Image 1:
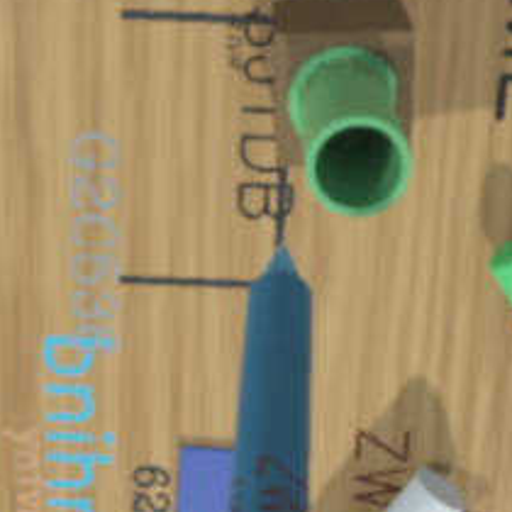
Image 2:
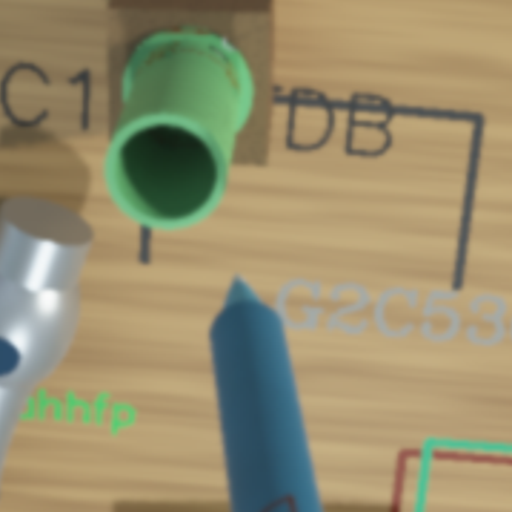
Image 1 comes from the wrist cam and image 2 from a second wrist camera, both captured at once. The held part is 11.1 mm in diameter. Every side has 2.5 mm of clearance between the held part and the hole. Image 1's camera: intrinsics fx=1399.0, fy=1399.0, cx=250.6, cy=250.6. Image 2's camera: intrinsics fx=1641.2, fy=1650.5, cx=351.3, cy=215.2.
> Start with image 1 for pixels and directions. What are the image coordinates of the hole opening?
(358, 167)
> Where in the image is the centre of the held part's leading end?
(282, 244)
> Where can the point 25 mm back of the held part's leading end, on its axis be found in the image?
(278, 320)
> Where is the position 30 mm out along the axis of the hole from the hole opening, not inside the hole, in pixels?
(371, 229)
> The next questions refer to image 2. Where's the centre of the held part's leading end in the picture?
(237, 276)
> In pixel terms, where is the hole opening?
(165, 172)
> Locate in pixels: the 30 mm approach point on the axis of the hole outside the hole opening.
(145, 249)
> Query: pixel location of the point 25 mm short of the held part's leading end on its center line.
(250, 357)
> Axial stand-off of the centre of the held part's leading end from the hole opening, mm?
7 mm
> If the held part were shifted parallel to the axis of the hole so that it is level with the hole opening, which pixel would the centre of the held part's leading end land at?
(239, 257)
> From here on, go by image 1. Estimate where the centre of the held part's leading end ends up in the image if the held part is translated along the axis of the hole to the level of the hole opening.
(281, 228)
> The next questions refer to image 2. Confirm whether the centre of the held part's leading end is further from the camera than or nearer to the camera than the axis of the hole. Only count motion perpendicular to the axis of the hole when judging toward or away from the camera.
further
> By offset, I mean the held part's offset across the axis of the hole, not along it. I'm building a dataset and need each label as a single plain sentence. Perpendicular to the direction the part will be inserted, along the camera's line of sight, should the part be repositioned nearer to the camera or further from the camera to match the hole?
It should be repositioned nearer to the camera.
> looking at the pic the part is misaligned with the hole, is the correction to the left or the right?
to the left
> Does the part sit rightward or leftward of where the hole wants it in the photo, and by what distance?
Rightward, 14 mm
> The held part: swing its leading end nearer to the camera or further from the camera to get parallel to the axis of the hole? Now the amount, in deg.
1.4 degrees further
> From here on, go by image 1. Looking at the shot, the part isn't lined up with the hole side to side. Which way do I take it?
Right
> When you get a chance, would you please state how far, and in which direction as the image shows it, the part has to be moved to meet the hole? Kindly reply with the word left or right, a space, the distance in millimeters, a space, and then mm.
right 15 mm
